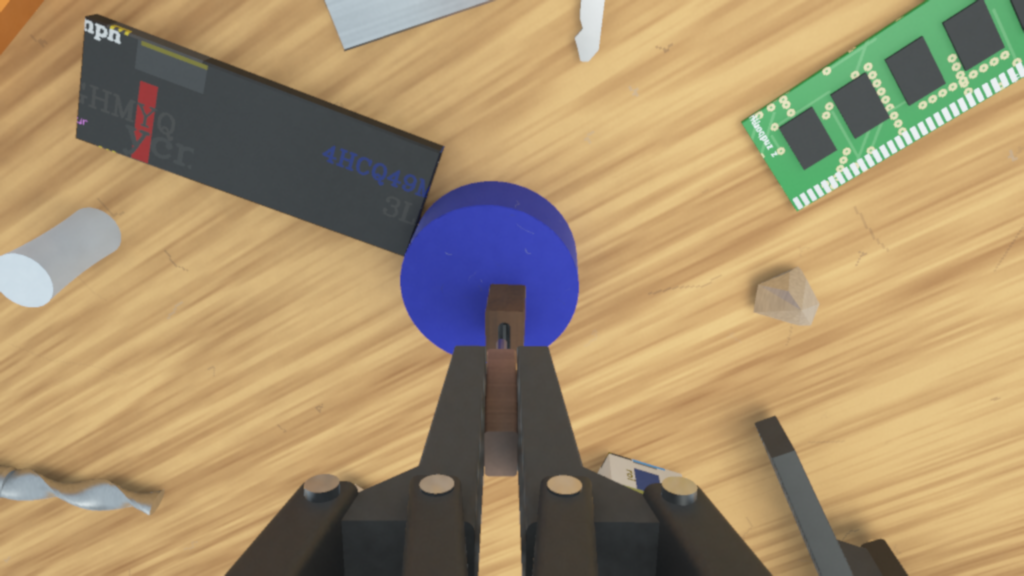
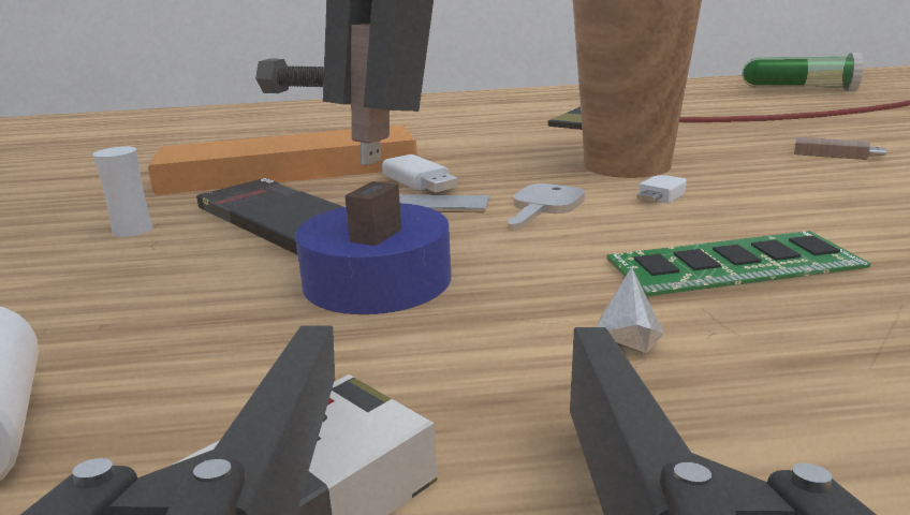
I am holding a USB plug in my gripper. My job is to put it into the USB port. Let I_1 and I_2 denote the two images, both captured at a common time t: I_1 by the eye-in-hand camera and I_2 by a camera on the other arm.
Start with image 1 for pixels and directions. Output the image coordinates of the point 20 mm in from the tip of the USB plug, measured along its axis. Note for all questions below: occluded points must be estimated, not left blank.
x=501, y=399
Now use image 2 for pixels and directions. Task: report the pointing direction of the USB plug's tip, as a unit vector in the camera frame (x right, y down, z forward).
[-0.04, 0.93, 0.36]
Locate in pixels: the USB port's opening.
x=372, y=190
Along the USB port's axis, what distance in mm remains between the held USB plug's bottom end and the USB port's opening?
8.2 mm
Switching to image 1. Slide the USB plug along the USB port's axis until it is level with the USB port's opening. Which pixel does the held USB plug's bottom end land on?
x=503, y=335
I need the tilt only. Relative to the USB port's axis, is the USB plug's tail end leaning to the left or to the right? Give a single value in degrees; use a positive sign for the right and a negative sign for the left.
3
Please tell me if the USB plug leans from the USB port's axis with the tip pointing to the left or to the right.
Left
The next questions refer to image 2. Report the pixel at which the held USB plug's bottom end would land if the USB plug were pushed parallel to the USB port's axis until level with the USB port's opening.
x=372, y=189
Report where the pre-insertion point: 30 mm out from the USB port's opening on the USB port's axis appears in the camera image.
x=363, y=88
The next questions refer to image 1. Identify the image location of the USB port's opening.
x=504, y=337
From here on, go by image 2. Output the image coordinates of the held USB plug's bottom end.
x=370, y=162
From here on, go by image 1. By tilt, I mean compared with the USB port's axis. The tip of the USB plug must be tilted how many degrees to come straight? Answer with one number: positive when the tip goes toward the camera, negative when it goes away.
+4°
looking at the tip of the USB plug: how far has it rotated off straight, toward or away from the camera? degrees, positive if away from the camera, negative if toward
+4°
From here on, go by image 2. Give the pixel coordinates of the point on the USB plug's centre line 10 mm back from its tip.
x=370, y=128
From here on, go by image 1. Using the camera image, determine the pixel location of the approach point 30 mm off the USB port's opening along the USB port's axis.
x=495, y=411
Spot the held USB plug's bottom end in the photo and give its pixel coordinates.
x=501, y=353
